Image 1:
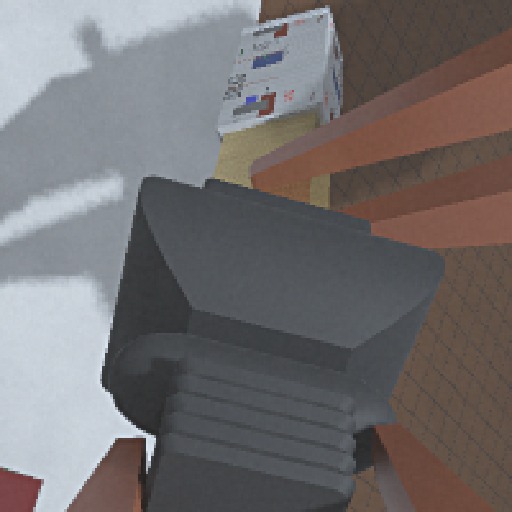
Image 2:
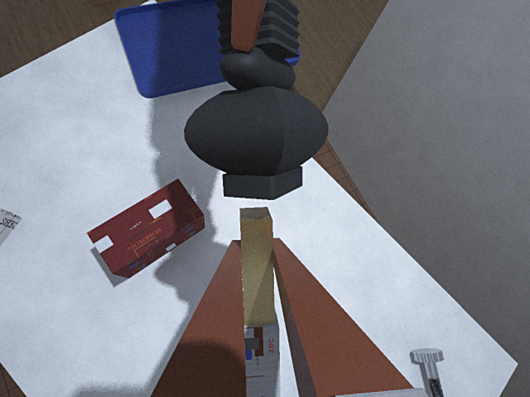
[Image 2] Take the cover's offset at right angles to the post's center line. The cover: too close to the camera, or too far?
Too close
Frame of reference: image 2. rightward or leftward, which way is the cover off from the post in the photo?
rightward
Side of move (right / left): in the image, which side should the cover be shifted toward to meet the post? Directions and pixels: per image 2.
Left
